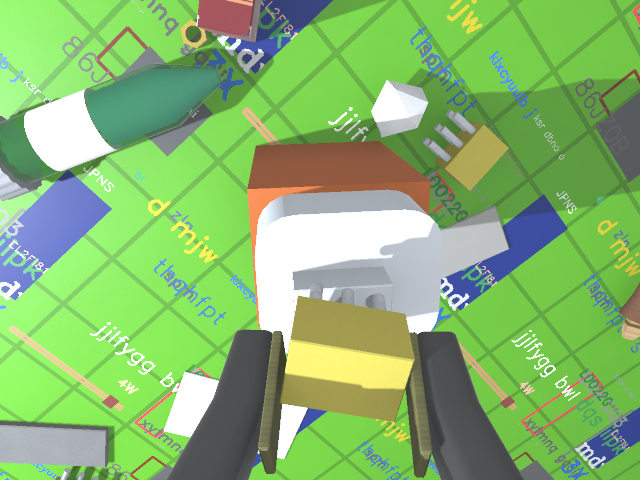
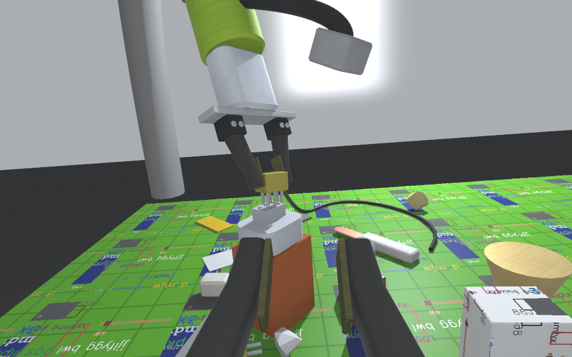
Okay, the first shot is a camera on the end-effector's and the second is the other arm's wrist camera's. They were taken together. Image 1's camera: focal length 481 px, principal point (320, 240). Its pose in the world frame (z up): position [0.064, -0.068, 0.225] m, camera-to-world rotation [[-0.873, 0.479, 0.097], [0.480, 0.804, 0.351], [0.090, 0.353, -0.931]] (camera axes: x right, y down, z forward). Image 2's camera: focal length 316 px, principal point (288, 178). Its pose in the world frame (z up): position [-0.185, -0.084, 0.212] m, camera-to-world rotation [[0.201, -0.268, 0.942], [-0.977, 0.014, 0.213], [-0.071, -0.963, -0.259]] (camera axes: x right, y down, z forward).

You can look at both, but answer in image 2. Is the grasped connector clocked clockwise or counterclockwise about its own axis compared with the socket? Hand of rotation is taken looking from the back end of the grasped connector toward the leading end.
Clockwise
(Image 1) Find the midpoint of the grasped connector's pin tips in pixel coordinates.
(344, 306)
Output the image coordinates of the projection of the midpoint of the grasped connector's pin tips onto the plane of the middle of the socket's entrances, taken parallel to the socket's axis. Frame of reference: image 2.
(272, 206)
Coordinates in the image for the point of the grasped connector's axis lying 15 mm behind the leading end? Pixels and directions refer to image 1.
(344, 341)
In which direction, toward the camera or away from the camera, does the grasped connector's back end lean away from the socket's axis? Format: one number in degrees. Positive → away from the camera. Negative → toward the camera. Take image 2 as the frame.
+9
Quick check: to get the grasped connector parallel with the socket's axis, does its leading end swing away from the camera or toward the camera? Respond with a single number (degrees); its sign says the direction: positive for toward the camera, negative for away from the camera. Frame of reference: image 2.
-9
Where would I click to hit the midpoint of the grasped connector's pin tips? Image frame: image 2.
(272, 203)
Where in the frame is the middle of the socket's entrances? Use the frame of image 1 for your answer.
(344, 318)
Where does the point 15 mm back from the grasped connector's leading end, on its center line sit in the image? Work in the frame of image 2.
(271, 187)
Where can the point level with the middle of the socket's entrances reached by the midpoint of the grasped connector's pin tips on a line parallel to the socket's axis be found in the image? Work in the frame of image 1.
(343, 300)
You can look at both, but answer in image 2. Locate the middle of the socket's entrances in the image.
(268, 205)
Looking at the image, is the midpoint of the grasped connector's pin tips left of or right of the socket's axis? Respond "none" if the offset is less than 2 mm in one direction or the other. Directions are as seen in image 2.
Right
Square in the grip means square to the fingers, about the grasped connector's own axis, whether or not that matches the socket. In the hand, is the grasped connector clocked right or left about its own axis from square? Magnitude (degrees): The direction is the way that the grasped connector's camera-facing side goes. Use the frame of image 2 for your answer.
11° left
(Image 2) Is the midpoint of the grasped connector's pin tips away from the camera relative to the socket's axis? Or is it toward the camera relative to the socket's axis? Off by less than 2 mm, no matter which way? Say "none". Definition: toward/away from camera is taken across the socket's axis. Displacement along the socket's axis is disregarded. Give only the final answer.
Toward
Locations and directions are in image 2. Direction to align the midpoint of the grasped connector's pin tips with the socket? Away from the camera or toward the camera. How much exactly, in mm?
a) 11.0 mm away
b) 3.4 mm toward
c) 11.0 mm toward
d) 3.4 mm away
d
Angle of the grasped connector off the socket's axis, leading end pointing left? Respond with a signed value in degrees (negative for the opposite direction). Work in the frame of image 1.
-9
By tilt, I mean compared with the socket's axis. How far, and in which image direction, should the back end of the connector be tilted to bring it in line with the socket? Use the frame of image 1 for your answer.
9° to the right
